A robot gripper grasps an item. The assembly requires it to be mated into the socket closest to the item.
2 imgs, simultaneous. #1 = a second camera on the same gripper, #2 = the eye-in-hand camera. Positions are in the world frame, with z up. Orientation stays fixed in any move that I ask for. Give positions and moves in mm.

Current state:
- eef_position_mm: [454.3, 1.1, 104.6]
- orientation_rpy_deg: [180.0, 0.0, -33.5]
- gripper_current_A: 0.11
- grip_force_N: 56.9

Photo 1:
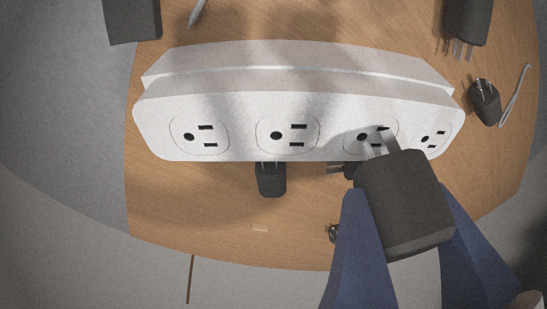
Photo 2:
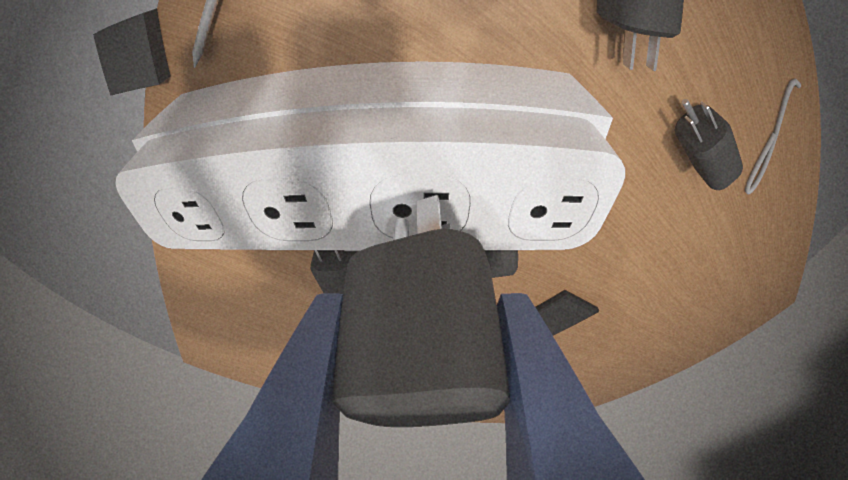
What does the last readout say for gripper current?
0.11 A
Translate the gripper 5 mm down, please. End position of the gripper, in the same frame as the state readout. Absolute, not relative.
[454.3, 1.1, 99.6]
